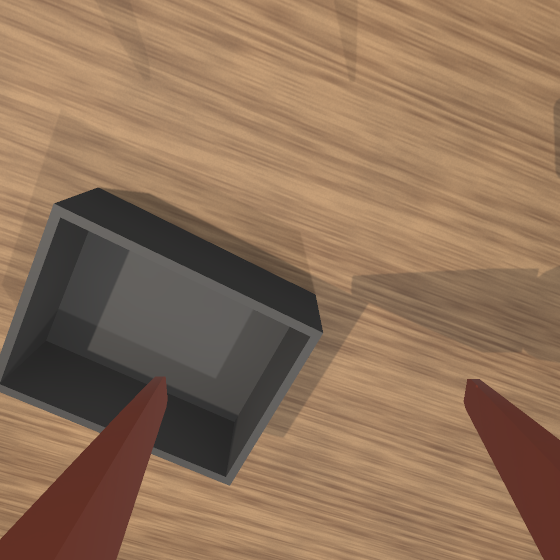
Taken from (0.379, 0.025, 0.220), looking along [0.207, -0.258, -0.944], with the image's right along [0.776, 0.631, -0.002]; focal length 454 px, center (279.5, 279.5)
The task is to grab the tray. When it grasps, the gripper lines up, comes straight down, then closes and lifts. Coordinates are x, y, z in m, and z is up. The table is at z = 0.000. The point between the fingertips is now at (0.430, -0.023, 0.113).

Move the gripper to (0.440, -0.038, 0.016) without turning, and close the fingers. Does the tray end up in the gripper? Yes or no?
Yes

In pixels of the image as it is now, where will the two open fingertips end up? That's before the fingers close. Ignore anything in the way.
(213, 310) and (379, 311)

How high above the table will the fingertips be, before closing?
0.016 m
